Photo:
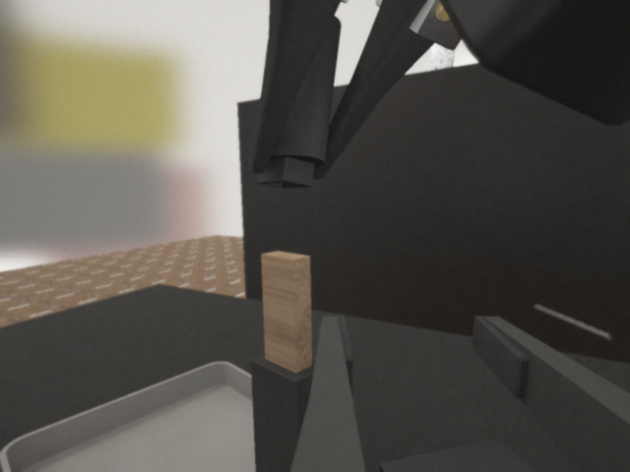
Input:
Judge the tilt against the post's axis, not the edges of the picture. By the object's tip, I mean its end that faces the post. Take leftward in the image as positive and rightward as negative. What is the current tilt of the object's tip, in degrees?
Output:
8.7°
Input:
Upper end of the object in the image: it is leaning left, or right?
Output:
right
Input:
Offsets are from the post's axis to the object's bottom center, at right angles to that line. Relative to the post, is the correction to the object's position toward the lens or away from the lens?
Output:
Toward the lens
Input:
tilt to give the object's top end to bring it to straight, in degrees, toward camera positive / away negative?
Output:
+6.5°
